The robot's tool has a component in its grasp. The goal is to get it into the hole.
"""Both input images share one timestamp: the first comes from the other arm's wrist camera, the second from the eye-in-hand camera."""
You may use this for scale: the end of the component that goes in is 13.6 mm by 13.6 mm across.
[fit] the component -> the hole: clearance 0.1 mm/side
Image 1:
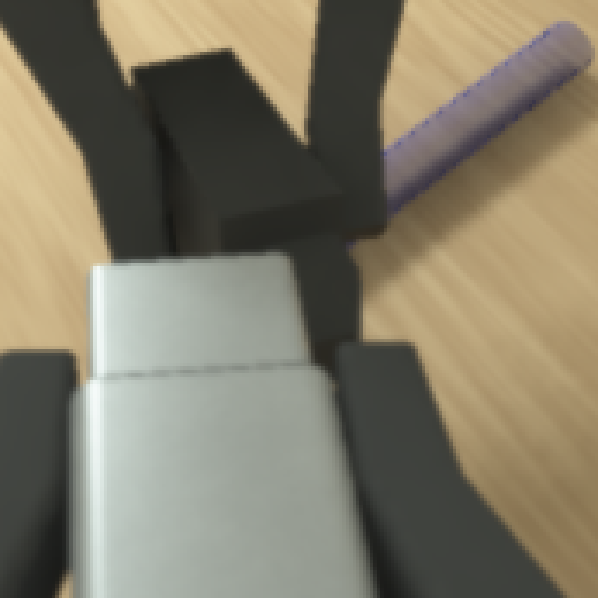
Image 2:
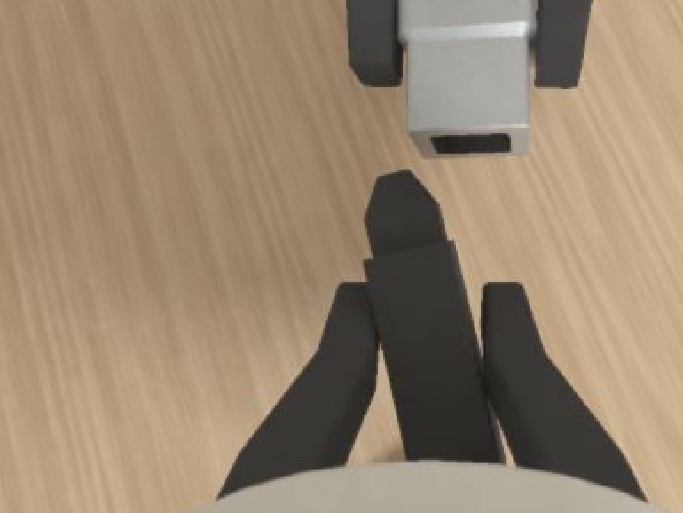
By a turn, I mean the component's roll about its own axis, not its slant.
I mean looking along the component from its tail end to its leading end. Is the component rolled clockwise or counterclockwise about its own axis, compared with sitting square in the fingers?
counterclockwise
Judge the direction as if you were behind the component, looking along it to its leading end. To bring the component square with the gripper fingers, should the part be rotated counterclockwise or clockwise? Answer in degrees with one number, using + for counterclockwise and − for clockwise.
-5
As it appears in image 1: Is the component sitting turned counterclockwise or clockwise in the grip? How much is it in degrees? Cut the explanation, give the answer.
clockwise, 5°
